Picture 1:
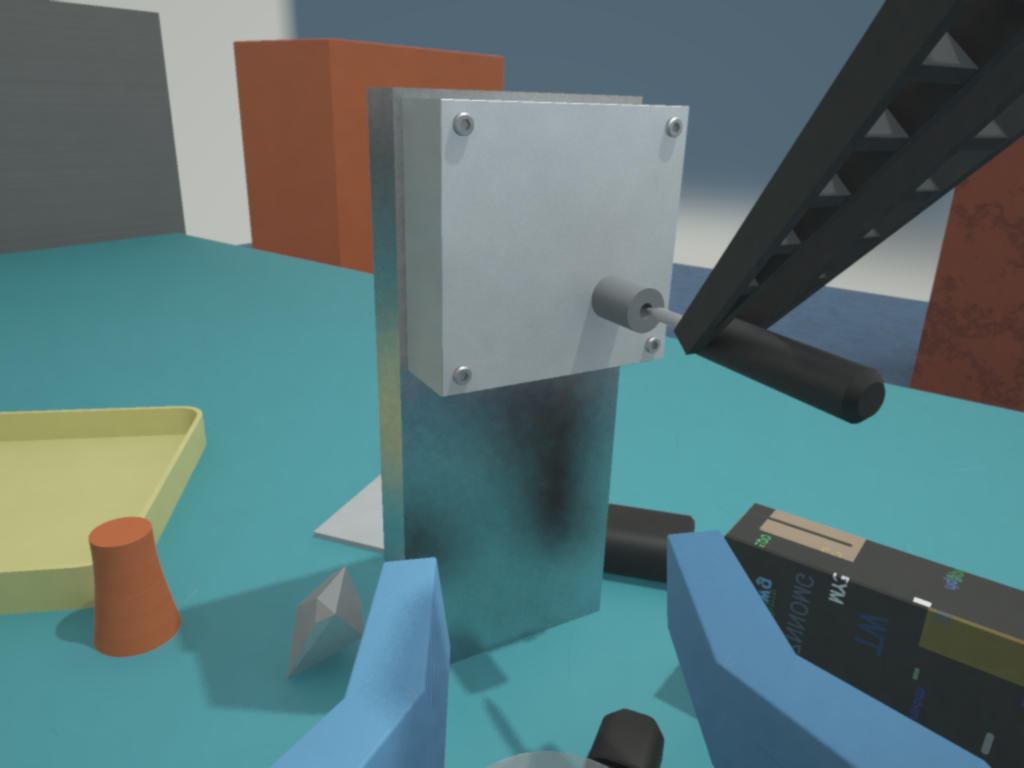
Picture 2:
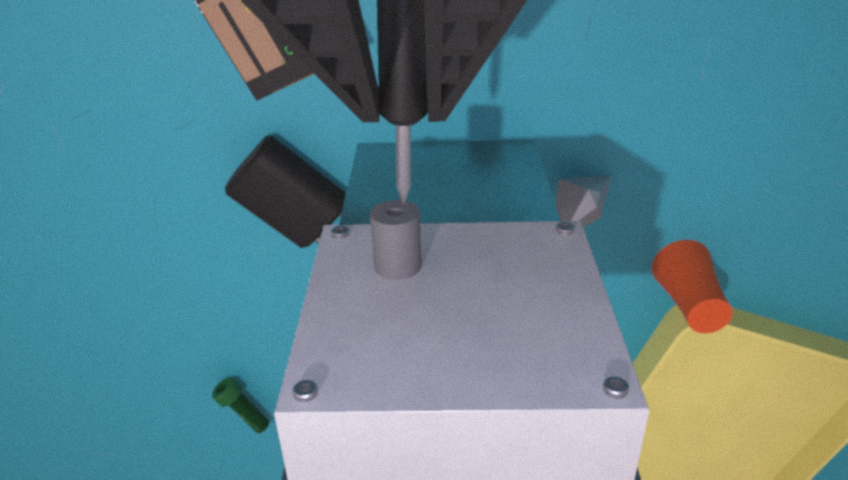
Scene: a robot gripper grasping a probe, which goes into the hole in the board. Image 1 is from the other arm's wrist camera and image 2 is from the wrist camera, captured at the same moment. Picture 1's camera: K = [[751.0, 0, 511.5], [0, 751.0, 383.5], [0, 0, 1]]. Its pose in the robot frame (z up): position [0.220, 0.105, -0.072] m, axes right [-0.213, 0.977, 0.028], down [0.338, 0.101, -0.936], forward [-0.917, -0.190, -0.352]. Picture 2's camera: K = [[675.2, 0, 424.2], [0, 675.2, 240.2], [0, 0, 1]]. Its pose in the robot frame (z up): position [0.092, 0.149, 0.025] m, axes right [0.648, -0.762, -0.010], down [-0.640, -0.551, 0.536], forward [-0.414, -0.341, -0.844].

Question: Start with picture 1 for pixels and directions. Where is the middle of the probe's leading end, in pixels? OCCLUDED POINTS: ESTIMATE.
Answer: (647, 309)
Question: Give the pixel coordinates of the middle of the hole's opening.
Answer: (646, 310)
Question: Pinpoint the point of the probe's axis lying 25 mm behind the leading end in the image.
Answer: (711, 335)
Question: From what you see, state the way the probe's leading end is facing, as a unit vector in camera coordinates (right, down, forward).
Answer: [-0.46, -0.33, 0.83]
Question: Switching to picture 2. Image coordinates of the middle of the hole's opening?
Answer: (394, 212)
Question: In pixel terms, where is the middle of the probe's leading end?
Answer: (403, 204)
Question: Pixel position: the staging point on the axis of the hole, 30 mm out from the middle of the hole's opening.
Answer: (388, 98)
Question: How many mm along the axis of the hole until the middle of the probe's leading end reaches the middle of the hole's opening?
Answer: 3.1 mm
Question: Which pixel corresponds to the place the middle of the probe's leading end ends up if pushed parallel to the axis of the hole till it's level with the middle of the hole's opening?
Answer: (403, 214)
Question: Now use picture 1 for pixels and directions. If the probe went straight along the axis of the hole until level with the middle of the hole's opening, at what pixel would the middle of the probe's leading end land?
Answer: (639, 306)
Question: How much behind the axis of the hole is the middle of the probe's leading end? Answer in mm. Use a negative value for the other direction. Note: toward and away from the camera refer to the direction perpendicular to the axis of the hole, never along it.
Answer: -2.7
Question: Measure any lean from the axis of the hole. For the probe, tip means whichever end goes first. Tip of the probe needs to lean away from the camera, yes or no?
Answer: No
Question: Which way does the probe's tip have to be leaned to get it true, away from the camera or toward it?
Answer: Toward
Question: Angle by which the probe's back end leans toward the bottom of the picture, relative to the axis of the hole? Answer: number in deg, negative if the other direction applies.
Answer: 1.0
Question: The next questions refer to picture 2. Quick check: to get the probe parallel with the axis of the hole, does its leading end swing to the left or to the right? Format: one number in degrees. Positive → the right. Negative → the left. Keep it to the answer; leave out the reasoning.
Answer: 2.4
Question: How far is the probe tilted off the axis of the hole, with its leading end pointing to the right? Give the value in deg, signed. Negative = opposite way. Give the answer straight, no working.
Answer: -2.4
